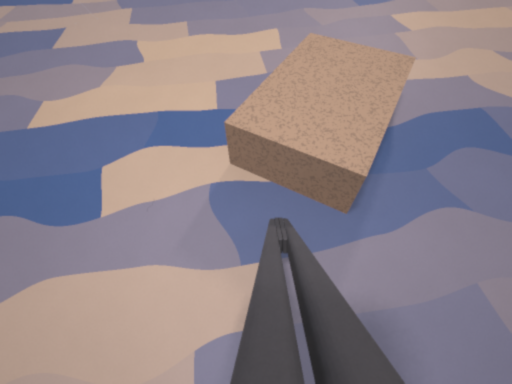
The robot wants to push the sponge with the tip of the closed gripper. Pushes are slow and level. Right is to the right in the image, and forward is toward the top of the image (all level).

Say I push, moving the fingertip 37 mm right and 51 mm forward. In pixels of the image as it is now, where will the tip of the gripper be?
[336, 147]

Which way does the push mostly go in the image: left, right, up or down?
up

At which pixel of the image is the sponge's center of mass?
[325, 108]

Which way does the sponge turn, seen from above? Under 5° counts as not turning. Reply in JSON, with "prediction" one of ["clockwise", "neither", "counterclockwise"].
{"prediction": "counterclockwise"}

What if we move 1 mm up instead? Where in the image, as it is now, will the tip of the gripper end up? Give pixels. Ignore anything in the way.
[278, 222]

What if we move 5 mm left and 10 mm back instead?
[268, 243]

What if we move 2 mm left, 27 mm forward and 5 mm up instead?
[273, 173]
